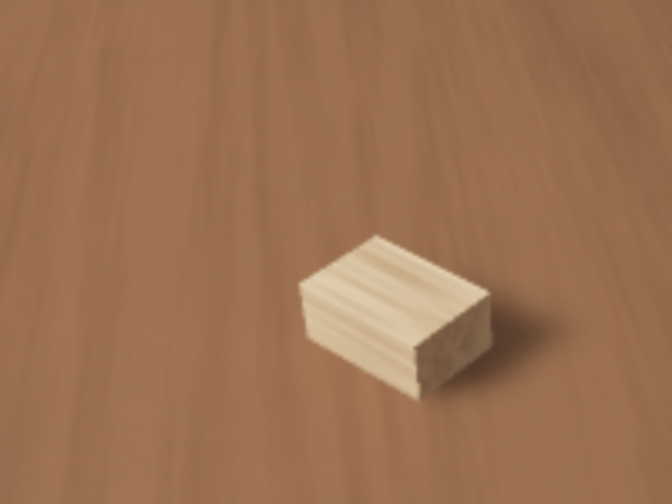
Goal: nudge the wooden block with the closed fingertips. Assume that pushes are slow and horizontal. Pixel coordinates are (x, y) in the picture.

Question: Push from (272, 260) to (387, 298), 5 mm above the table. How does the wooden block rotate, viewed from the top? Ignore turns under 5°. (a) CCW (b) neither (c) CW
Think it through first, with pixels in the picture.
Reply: In the picture, it goes mostly right.
The center of mass is at (397, 315). Projected to the push's height, it's at (397, 323).
The push's line passes above the center of mass.
Pushing right, above the center of mass, turns it clockwise.
Answer: c
